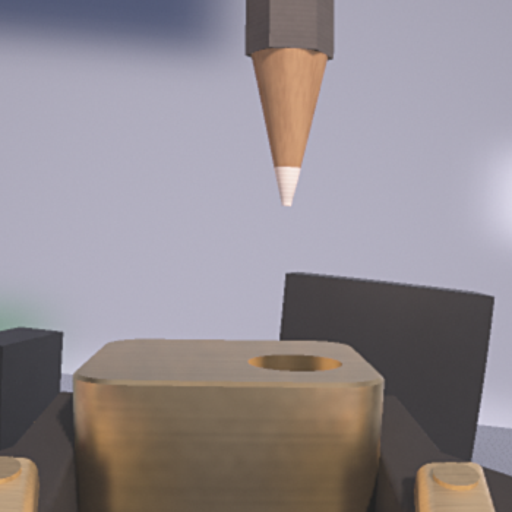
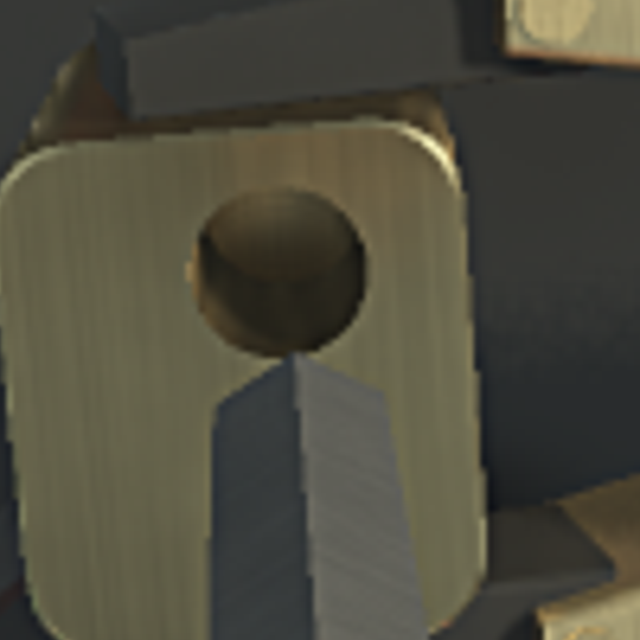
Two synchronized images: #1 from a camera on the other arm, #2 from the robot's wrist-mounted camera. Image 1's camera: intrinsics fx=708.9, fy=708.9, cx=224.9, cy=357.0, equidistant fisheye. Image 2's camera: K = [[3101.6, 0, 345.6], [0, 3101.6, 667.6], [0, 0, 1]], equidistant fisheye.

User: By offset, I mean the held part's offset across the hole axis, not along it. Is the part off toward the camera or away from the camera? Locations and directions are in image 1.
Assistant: toward the camera

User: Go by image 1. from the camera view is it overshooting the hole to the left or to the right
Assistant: to the left

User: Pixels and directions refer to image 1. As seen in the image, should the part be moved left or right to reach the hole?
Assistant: Right
